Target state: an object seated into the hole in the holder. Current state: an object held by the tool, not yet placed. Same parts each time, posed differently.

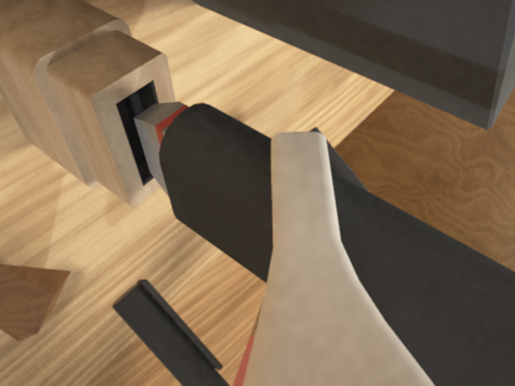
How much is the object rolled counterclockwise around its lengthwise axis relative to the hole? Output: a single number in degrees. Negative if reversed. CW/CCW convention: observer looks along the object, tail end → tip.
0.0

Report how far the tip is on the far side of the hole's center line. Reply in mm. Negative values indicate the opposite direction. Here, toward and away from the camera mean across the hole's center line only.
0.0

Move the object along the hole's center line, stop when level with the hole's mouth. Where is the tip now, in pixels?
(147, 136)

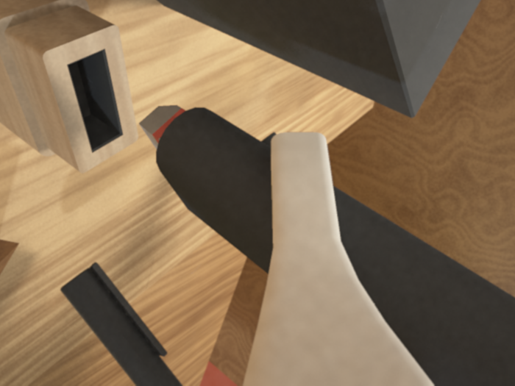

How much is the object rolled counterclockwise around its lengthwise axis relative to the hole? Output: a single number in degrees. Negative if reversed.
+18.9

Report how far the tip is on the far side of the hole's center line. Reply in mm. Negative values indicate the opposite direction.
+2.1

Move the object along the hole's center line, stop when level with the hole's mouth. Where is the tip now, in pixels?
(107, 103)
